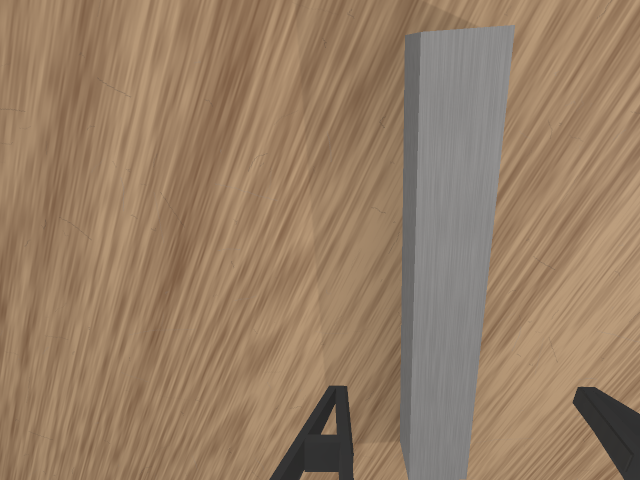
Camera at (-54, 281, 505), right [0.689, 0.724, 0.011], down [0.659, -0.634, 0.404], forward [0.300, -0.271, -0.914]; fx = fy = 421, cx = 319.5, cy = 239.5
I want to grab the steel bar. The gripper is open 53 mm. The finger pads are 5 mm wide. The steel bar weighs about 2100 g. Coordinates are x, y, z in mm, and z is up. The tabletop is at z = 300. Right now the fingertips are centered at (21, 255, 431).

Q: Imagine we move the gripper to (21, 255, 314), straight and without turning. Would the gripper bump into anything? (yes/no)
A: yes

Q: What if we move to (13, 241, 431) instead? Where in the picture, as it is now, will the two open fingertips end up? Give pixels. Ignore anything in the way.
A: (280, 407) and (505, 408)
